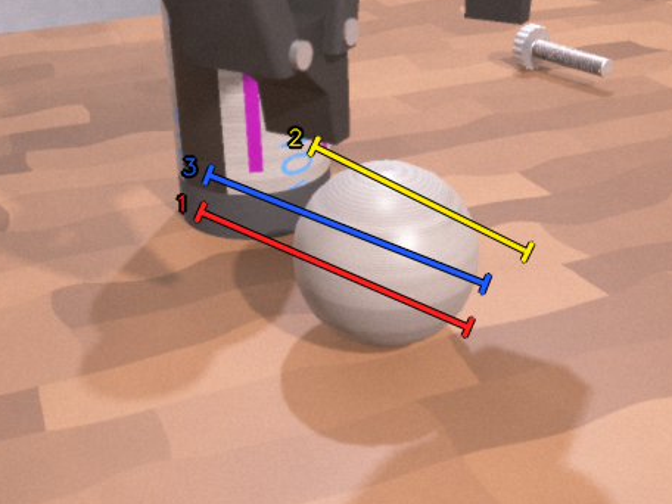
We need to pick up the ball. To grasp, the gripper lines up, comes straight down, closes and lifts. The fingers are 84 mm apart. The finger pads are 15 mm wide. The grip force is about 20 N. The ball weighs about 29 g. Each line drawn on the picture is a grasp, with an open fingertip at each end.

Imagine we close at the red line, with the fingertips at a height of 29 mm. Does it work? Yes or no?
No
